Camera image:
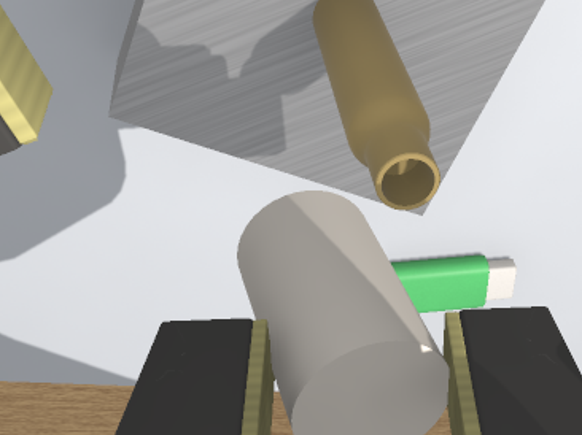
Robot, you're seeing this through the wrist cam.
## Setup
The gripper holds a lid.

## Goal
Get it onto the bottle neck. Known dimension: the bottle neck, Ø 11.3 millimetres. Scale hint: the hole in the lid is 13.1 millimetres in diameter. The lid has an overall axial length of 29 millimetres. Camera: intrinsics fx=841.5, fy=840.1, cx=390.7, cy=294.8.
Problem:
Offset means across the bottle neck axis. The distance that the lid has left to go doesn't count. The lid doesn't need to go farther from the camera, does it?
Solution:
Yes, it does.

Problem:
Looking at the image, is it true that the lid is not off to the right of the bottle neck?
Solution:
Yes

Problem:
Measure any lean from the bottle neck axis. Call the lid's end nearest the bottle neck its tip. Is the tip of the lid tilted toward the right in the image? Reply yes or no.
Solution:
no

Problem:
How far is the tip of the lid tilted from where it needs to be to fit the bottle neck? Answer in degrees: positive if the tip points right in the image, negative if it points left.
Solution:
-8°

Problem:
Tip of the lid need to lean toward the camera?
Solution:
No
